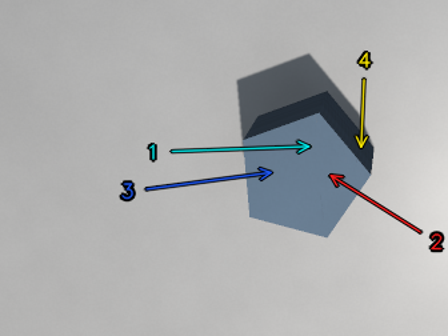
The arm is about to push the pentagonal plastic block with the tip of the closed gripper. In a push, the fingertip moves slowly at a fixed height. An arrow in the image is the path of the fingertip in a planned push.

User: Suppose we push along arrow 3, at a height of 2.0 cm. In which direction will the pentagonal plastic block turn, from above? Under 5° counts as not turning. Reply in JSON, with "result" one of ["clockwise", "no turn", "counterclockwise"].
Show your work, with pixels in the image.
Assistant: The push goes from [146, 189] to [270, 172].
In the image, it goes mostly right.
The center of mass is at [306, 162]. Projected to the push's height, it's at [305, 168].
The push's line passes through the center of mass.
Pushing right, through the center of mass, slides it with almost no turn.
Answer: {"result": "no turn"}
